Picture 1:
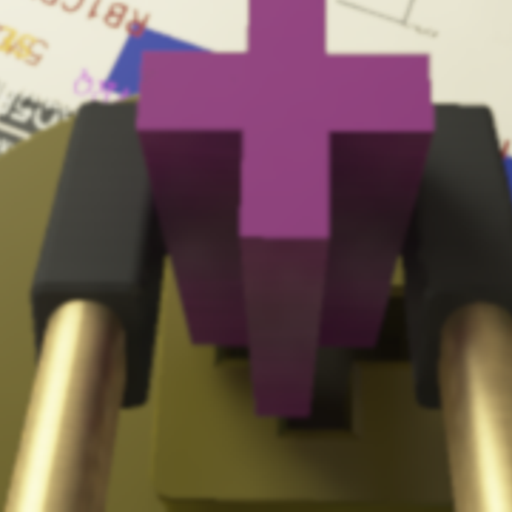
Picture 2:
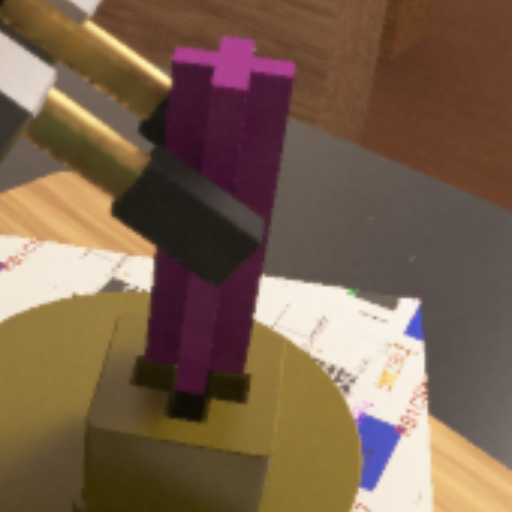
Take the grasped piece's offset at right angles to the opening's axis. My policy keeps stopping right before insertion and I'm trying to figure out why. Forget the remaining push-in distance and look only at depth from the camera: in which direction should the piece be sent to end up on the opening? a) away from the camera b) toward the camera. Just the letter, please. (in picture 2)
b
